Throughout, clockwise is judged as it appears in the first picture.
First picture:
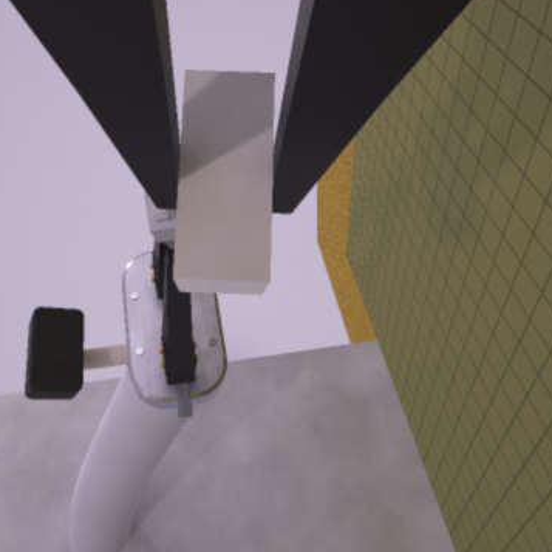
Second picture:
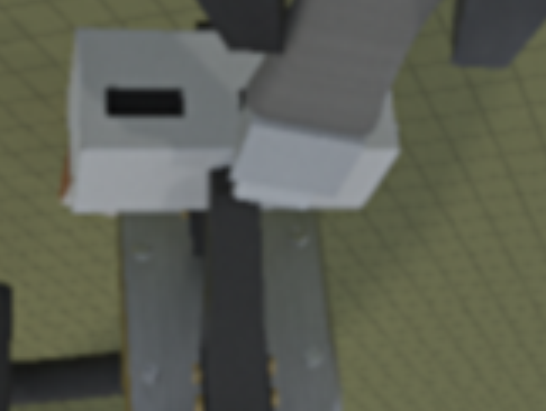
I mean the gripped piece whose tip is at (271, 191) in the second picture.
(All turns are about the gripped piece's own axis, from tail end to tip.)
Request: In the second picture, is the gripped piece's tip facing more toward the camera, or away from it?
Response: away
